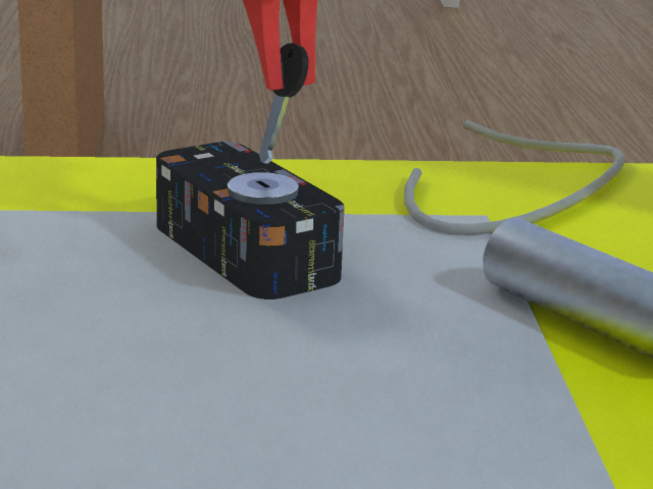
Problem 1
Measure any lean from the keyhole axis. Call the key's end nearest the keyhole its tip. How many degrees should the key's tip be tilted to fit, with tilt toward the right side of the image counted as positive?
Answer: 14°

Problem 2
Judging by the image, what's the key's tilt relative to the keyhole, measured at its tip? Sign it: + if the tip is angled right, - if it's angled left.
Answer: -14°

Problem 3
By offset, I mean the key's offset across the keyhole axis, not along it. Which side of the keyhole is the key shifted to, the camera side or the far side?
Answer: The far side, 10 mm.

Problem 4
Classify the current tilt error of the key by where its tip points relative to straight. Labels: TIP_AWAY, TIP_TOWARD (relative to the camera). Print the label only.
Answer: TIP_TOWARD
